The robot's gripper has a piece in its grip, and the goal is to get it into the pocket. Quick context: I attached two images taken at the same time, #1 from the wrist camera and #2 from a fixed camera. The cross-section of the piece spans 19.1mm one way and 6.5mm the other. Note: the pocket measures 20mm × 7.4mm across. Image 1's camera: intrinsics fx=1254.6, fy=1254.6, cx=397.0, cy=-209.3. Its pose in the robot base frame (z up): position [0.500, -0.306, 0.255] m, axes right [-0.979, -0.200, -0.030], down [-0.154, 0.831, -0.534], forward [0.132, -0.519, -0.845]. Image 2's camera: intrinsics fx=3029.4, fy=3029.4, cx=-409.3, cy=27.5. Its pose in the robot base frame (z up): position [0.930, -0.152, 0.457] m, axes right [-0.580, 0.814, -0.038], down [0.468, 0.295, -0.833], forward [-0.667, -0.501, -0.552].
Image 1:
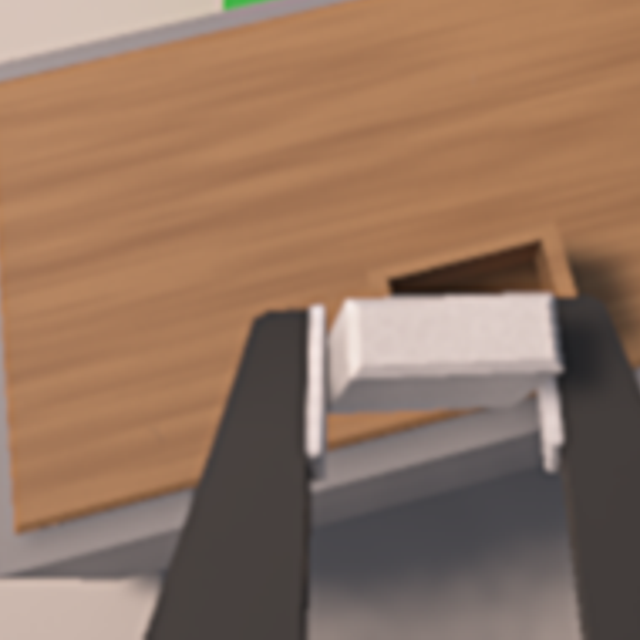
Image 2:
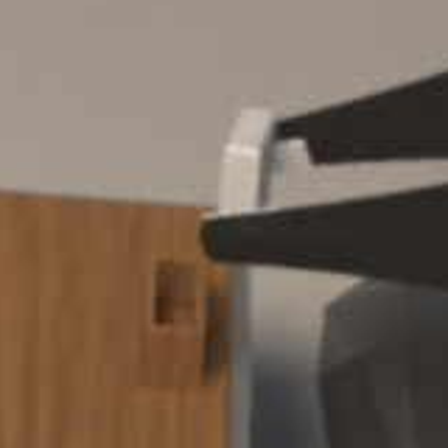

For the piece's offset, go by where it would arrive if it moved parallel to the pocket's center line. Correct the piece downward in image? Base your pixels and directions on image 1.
No

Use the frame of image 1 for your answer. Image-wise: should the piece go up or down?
Up

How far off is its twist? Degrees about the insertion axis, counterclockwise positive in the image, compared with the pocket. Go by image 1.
-10

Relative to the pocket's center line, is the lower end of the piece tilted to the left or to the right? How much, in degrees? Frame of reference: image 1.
11° left

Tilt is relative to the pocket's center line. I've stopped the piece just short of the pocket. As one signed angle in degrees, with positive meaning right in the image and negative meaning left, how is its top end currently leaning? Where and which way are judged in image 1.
11°

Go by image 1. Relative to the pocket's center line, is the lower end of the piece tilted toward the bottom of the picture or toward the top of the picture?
Down

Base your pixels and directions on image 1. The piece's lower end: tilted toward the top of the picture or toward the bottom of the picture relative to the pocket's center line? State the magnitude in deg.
2° down
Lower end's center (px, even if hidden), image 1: [416, 377]
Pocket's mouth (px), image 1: [472, 289]
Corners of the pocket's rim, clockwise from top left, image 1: [386, 278], [541, 238], [559, 299], [400, 341]
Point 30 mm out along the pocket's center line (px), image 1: [478, 231]
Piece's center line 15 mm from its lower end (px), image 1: [443, 347]
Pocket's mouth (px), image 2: [174, 293]
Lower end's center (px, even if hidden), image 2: [241, 233]
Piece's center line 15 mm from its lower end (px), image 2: [248, 160]
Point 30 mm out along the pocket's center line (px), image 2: [185, 166]
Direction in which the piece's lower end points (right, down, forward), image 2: [0.00, 0.92, 0.39]
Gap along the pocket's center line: 22.5 mm
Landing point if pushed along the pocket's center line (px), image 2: [232, 328]
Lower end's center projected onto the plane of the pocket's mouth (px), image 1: [419, 404]

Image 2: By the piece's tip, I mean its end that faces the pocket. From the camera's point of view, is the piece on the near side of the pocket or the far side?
The near side.
